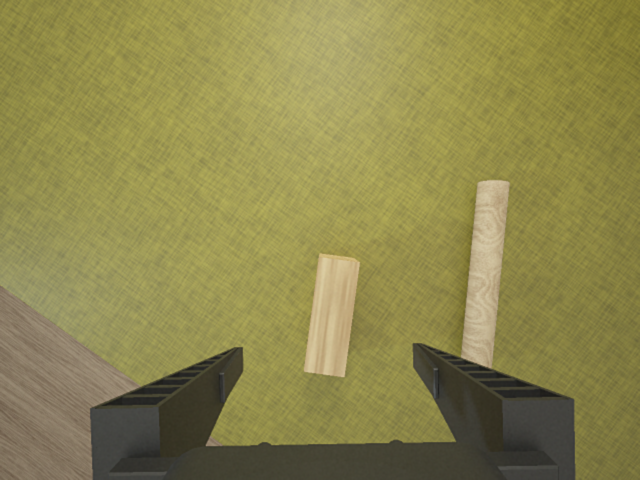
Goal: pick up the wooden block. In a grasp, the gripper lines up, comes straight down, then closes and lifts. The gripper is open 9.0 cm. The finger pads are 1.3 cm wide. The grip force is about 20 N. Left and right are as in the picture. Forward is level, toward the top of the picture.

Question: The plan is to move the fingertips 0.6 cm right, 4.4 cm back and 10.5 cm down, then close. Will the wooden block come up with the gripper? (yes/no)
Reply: yes

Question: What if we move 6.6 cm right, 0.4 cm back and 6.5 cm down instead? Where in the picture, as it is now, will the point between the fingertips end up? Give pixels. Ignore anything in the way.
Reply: (414, 326)

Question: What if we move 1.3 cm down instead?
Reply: (327, 347)
